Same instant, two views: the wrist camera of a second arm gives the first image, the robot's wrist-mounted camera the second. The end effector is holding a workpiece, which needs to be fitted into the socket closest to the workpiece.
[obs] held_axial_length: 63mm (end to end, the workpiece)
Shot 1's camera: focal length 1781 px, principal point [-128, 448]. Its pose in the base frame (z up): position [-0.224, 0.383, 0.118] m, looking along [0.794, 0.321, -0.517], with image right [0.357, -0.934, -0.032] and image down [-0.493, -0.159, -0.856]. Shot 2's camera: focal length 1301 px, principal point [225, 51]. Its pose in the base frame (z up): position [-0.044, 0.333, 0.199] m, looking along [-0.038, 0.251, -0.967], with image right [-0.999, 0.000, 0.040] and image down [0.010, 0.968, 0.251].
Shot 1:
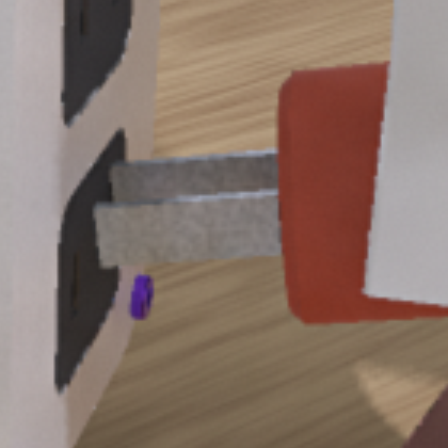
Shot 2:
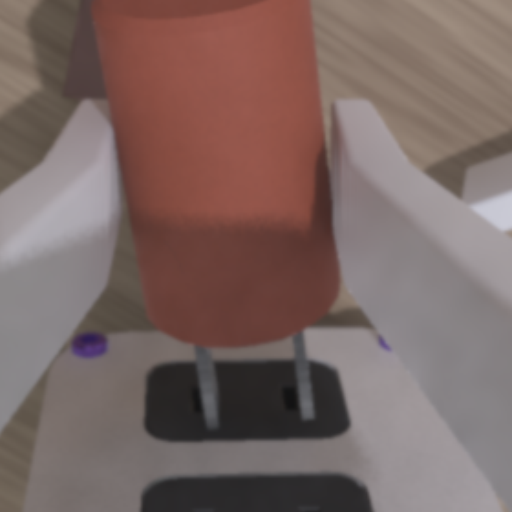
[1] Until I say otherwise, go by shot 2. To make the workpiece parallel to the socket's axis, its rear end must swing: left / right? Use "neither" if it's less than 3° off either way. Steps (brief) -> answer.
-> Tip at [260, 410]
50 mm back along its center line: [211, 77]
If it were straight, that would be at [263, 52]
The difference has a component of 50.2 px left
At about 8.16 px/mm, that's 50.2 / 8.16 = 6.2 mm
Its rear end leans asin(6.2 / 50) = 7° that way, so its tip points right
Final answer: Right
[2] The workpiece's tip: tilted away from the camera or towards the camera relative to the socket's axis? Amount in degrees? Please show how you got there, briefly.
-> If it were straight, the workpiece would be seen about 60° from end-on
It's seen about 51° from end-on
Its rear end leans 60 - 51 = 9° towards the camera, so its tip points away from the camera
Final answer: Away, 9°
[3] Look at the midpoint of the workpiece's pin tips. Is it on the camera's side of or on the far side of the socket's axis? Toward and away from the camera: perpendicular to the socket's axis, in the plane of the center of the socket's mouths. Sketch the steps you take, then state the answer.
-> Shot 2: tip at [260, 410], socket at [244, 397]
Shot 1: tip at [102, 213], socket at [91, 258]
Let g be the gap along the axis, d the offset away from shot 2's camera, and s the offset to the right in shot 2
s ≈ 2.1 mm
In shot 2 it looks -1.7 mm out along the axis: 0.87 g + 0.49 d = -1.7
In shot 1 it looks -4.8 mm across the axis (down is positive): 0.93 d + 0.38 s = -4.8
Solving: g = 1.4 mm, d = -6.0 mm
Final answer: Camera's side
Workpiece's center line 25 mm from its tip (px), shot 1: [348, 194]
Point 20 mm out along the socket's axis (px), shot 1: [278, 282]
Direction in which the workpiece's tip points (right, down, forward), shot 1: [-0.96, 0.04, 0.29]
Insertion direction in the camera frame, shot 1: [-0.93, -0.16, 0.32]
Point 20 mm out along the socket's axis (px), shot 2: [245, 265]
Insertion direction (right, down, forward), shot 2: [0.00, 0.97, 0.25]
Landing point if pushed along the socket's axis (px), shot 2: [260, 420]
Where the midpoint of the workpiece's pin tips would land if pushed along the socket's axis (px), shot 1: [89, 212]
